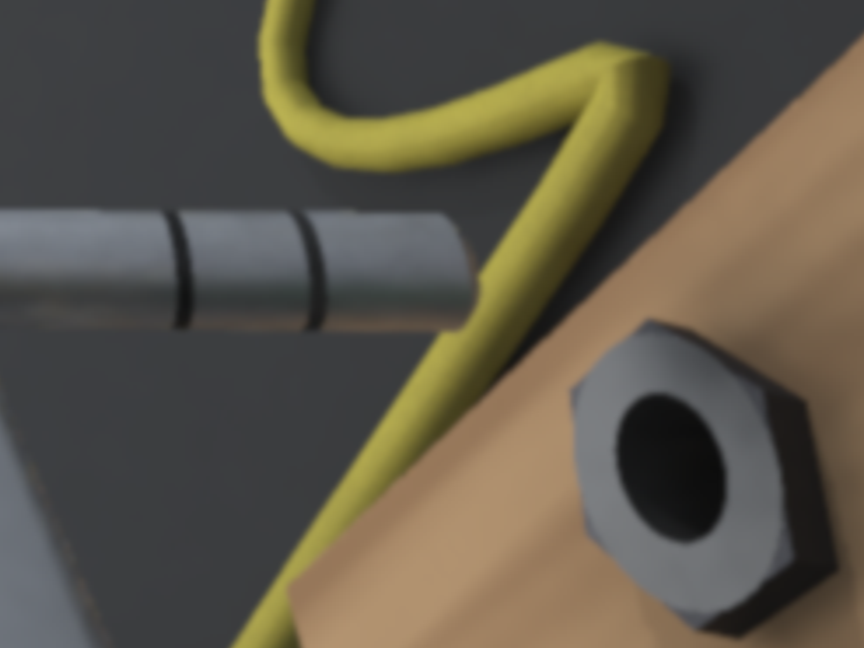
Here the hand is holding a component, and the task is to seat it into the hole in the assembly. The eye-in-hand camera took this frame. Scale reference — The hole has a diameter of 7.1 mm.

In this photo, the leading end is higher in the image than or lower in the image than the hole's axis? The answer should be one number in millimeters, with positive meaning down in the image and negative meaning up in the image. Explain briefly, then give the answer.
Leading end at (462,271), hole at (669,466)
Gap along the axis ≈ 9.1 mm
Pushed straight in, it lands at (591,304)
Its miss has a component of 143.2 px up in the image
Scale that way ≈ 19.27 px/mm
Offset = 143.2 / 19.27 = 7.4 mm
Answer: -7.4
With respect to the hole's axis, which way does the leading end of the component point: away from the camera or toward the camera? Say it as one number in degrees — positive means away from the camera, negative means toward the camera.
-17
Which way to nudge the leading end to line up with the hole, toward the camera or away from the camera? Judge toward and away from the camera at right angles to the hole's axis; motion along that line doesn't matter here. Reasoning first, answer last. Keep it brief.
Leading end at (462,271), hole at (669,466)
Gap along the axis ≈ 9.1 mm
Pushed straight in, it lands at (591,304)
Its miss has a component of 79.4 px away from the camera
Scale that way ≈ 15.03 px/mm
Offset = 79.4 / 15.03 = 5.3 mm
Answer: toward
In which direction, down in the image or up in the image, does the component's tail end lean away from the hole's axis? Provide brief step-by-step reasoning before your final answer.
Leading end at (462,271)
20 mm back along its center line: (120,269)
If it were straight, that would be at (157,195)
The difference has a component of 78.3 px down in the image
At about 18.58 px/mm, that's 78.3 / 18.58 = 4.2 mm
Its tail end leans asin(4.2 / 20) = 12° that way, so its leading end points up in the image
Answer: down
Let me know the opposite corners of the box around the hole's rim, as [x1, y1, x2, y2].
[615, 392, 728, 543]
